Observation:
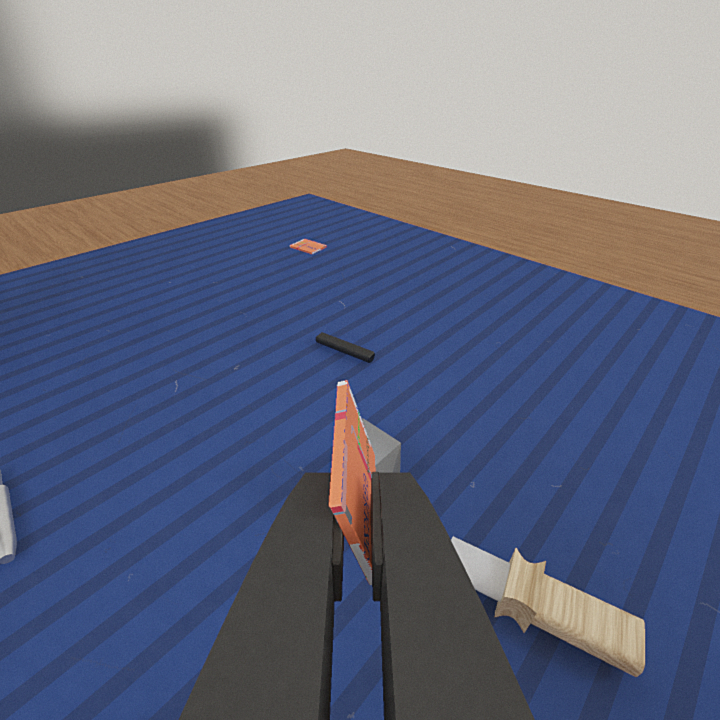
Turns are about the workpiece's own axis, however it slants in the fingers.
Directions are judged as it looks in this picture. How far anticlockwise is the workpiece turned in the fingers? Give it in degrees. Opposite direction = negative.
16.0

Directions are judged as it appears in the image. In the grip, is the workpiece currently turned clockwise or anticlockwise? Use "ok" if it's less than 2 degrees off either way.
anticlockwise

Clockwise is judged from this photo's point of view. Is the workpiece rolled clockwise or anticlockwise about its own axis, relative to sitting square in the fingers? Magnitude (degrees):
anticlockwise, 16.0 degrees

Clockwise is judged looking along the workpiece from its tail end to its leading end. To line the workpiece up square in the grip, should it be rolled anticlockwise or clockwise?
clockwise
